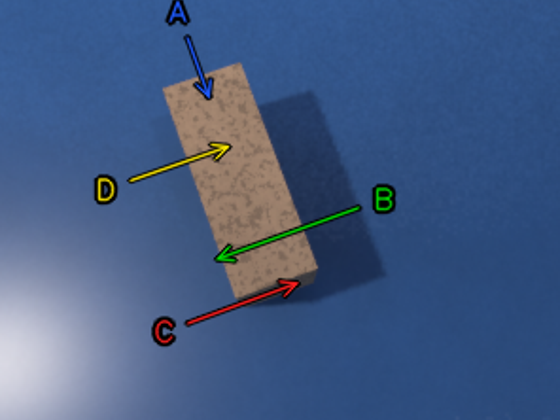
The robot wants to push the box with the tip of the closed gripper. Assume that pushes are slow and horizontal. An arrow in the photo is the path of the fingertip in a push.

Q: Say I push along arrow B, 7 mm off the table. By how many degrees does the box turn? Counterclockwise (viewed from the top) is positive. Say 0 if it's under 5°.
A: -49
